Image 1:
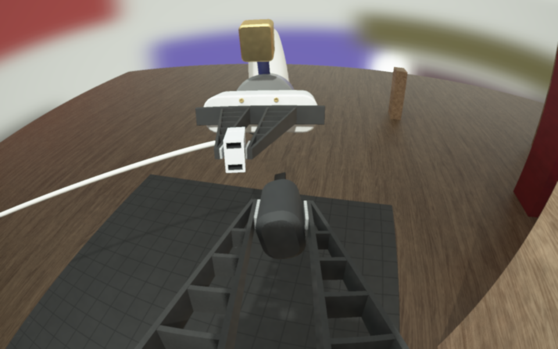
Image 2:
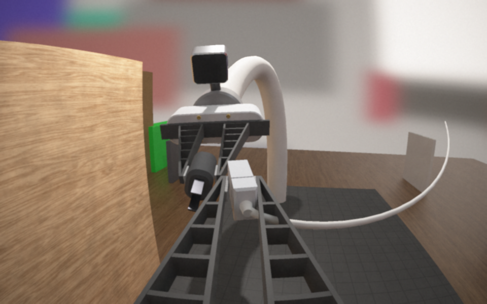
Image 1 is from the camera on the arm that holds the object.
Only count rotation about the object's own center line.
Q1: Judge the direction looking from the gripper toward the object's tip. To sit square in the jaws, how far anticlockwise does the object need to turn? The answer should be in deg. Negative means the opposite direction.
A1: -16
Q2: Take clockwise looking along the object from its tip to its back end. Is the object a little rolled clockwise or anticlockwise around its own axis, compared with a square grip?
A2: Clockwise
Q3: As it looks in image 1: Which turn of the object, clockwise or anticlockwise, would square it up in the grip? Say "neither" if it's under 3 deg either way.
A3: Clockwise
